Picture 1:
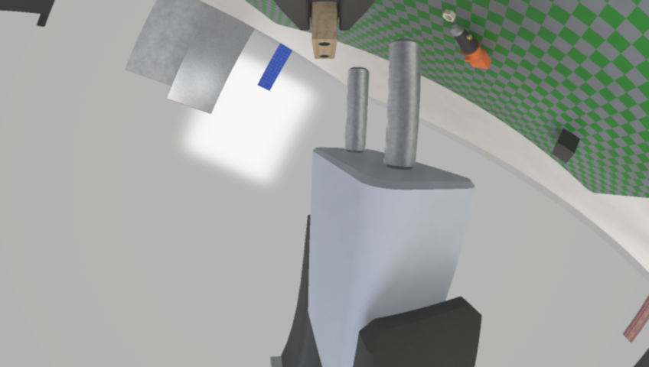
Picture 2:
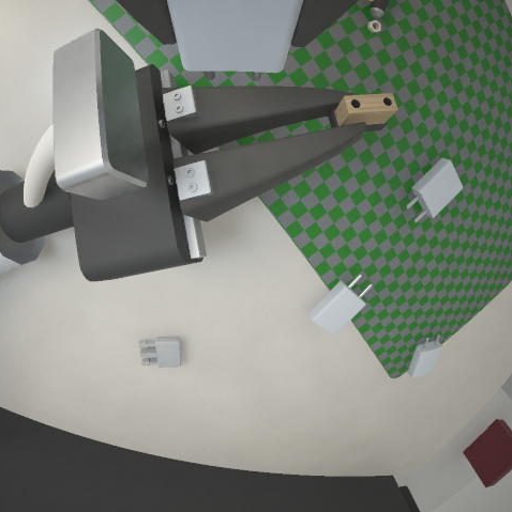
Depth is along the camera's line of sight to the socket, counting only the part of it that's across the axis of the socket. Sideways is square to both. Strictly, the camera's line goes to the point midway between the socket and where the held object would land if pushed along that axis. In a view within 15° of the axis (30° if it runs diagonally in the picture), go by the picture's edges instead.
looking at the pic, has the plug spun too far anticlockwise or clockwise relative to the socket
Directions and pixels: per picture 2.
clockwise
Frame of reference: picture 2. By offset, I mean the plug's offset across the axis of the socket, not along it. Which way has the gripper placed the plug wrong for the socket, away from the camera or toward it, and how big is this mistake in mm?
Toward the camera, 32.6 mm.
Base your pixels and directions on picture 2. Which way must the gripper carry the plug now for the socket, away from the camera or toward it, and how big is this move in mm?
Away from the camera, 32.6 mm.
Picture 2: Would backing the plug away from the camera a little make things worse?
No
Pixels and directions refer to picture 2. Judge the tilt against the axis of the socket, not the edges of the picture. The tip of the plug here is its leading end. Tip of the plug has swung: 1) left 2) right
1
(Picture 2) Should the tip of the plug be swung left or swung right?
It should be swung right.
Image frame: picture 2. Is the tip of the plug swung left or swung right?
It's swung left.
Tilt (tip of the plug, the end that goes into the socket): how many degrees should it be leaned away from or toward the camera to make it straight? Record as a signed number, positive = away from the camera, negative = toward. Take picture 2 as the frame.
-2.1°
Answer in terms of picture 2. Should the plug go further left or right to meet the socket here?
right
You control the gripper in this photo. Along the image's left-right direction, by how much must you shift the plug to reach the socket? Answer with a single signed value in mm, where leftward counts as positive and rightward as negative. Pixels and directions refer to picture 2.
-63.6 mm
